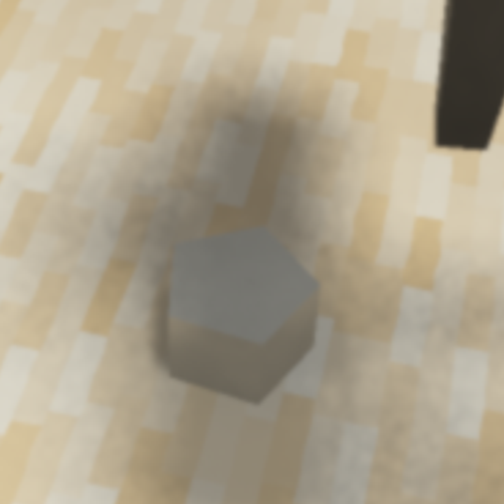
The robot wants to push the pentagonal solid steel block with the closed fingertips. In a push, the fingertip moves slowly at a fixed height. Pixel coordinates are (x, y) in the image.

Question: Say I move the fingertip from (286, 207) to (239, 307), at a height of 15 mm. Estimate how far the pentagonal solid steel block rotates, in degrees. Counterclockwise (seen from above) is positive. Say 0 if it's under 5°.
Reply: 0
